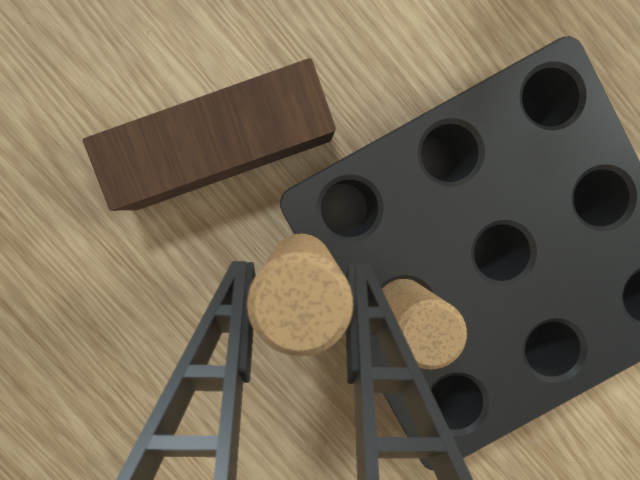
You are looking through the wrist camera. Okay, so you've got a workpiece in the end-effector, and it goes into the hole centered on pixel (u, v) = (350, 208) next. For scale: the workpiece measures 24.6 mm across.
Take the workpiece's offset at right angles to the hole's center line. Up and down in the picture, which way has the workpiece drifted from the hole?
Down
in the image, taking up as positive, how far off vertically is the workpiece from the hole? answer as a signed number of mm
-22.4 mm
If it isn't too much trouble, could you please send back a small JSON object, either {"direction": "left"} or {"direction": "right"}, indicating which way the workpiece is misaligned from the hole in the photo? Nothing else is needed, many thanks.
{"direction": "left"}
